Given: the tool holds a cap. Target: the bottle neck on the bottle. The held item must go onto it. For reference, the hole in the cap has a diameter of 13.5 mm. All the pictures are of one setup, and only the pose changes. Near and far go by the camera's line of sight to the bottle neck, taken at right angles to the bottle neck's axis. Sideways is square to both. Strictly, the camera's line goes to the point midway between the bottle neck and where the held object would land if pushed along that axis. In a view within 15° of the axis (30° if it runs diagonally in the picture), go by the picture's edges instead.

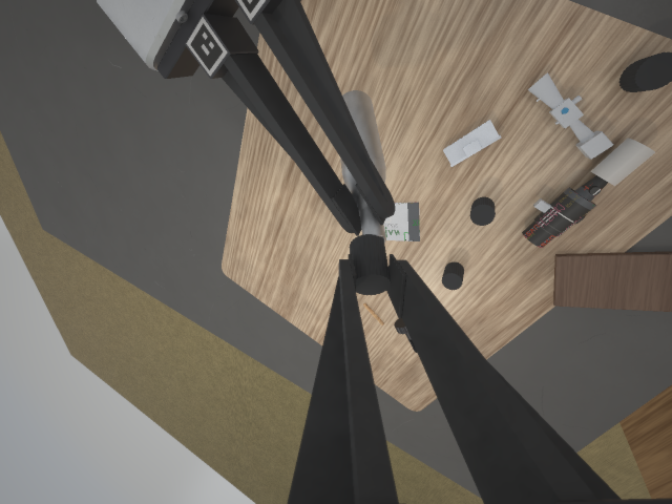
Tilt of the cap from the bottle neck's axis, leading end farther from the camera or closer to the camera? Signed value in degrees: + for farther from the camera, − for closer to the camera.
10
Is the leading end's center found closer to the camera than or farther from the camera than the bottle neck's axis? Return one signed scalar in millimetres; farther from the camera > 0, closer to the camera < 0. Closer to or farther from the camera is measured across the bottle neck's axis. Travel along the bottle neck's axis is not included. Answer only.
0
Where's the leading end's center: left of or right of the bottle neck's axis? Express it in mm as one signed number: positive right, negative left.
-4
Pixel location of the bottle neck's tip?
(374, 241)

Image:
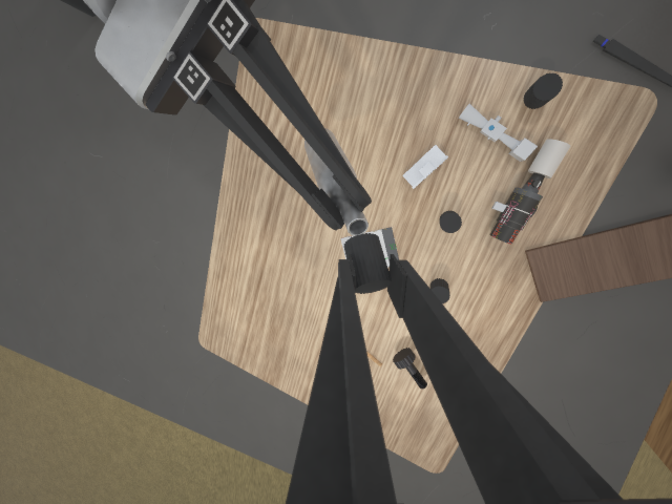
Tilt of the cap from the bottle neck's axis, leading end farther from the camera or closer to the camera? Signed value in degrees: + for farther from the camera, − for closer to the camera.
-19
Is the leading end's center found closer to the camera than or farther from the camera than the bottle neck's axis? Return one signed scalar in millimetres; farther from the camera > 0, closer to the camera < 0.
-1
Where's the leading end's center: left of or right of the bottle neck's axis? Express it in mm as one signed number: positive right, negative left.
-2
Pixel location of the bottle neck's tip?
(358, 227)

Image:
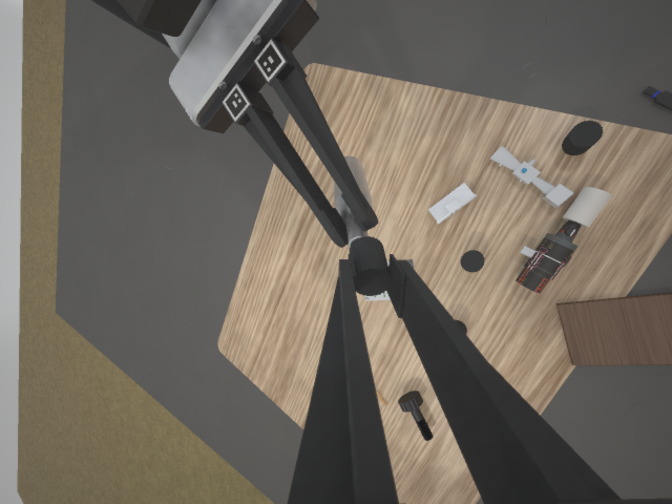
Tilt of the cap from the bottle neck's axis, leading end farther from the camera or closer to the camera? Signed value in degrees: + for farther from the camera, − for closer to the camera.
-2
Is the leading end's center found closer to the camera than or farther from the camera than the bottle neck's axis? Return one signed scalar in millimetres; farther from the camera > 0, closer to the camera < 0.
-2
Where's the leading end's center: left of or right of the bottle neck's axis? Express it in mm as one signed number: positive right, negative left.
3
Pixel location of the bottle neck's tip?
(359, 245)
